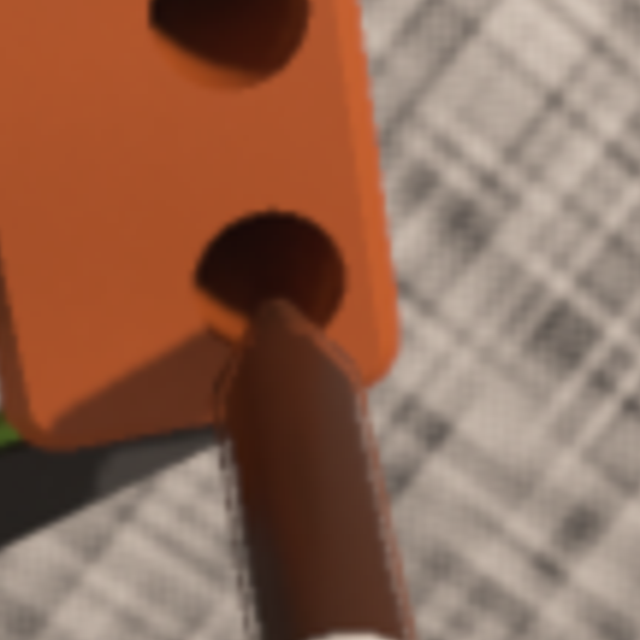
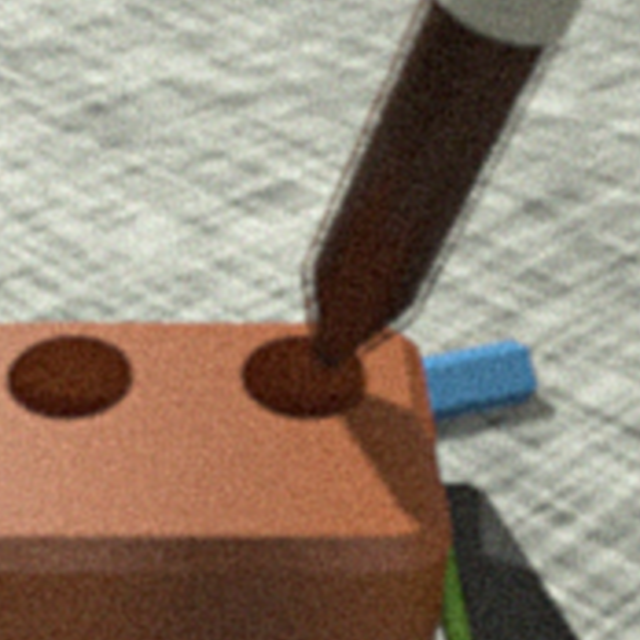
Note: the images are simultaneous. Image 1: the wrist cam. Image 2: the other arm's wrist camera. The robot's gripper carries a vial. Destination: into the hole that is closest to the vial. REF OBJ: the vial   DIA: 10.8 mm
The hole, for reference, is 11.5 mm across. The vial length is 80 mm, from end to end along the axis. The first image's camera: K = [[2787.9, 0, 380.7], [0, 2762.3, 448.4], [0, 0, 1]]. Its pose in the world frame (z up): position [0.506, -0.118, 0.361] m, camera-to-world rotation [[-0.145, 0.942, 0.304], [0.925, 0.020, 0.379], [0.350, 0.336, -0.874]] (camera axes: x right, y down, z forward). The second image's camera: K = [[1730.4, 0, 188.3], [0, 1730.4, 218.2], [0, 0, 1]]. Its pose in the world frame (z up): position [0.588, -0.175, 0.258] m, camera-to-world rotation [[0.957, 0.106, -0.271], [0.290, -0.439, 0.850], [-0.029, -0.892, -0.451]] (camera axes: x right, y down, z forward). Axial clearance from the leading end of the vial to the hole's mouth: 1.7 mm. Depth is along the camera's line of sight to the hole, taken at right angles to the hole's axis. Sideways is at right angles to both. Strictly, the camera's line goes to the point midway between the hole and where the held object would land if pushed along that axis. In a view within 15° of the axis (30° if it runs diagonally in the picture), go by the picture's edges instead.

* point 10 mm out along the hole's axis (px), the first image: (291, 332)

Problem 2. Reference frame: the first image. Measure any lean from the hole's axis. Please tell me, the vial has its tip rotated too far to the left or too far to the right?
Too far to the right.

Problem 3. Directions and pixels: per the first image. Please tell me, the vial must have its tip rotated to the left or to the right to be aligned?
To the left.
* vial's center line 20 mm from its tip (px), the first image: (304, 490)
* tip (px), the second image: (324, 364)
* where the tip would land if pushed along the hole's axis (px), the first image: (269, 304)
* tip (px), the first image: (273, 312)
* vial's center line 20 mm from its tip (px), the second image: (404, 197)
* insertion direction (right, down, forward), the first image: [-0.19, -0.40, 0.90]
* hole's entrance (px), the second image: (304, 376)
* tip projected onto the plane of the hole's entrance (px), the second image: (323, 378)

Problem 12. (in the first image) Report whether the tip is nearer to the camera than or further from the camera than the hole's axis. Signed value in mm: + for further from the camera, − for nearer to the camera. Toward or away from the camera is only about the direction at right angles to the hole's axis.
+1.6

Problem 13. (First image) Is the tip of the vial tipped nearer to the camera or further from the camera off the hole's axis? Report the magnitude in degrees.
14° nearer

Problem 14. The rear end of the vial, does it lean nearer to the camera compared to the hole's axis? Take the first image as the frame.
no
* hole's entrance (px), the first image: (269, 283)

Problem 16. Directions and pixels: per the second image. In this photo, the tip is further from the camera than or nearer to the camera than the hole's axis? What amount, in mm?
0.1 mm nearer
